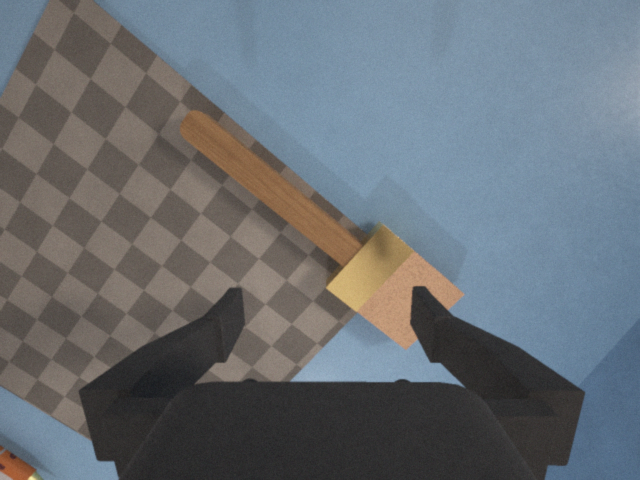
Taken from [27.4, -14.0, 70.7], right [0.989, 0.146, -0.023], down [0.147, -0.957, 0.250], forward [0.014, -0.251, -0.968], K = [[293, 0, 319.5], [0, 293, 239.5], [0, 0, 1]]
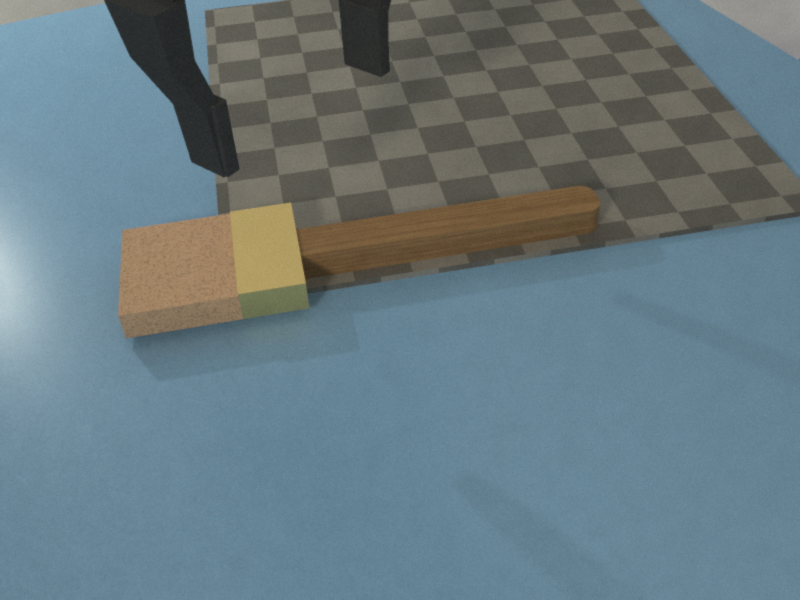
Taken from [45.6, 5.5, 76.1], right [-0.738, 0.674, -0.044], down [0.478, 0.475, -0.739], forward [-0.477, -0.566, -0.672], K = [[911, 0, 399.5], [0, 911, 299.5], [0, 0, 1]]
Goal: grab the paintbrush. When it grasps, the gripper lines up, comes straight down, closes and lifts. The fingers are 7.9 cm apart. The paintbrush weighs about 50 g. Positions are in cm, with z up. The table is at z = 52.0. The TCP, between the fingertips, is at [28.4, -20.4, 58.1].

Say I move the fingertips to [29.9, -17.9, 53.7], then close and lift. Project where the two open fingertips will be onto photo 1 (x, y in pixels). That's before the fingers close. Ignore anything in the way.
[292, 238] and [425, 236]

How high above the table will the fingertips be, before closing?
1.7 cm

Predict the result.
The fingers miss it, and close on air.
